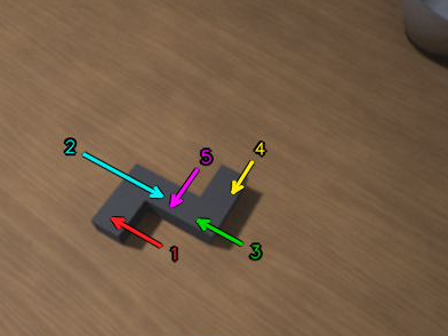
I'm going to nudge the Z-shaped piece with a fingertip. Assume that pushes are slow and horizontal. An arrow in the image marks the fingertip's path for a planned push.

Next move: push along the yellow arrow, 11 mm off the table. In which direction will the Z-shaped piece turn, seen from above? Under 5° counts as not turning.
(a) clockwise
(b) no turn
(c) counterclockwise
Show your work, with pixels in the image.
The push goes from (252, 162) to (233, 192).
In the image, it goes mostly down.
The center of mass is at (172, 204).
The push's line passes right of the center of mass.
Pushing down, right of the center of mass, turns it clockwise.
Answer: a
